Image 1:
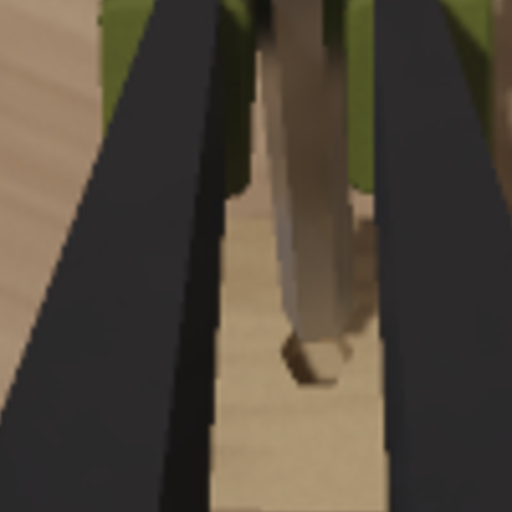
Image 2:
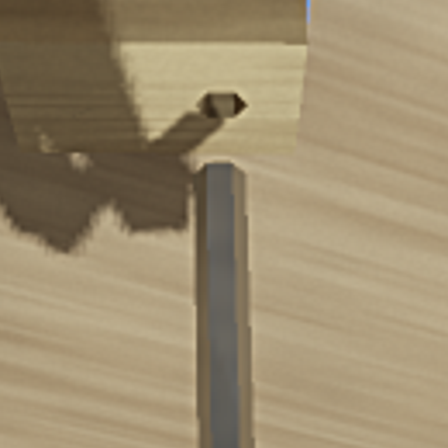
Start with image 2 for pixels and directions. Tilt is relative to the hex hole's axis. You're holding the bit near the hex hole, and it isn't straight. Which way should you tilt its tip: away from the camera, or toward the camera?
away
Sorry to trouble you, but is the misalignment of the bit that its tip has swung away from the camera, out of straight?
No
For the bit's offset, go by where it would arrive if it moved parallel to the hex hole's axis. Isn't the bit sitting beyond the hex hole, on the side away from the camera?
Yes
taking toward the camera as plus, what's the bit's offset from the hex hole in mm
-0.9 mm
